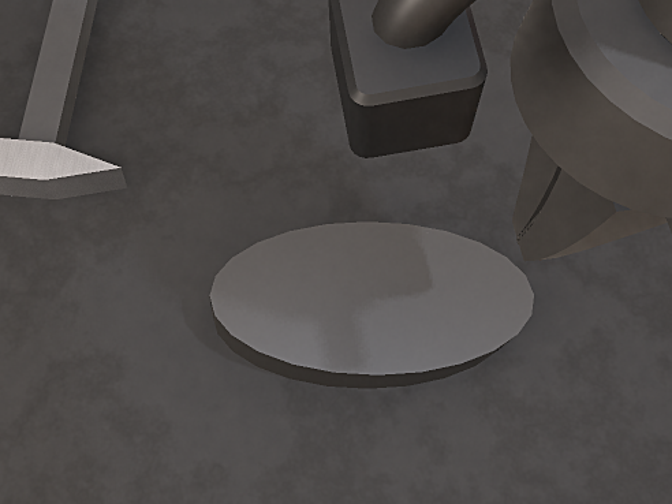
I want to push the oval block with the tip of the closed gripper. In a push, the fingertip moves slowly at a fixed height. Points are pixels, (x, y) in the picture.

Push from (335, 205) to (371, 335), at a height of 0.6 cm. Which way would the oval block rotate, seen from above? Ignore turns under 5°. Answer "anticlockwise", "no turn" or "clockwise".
no turn
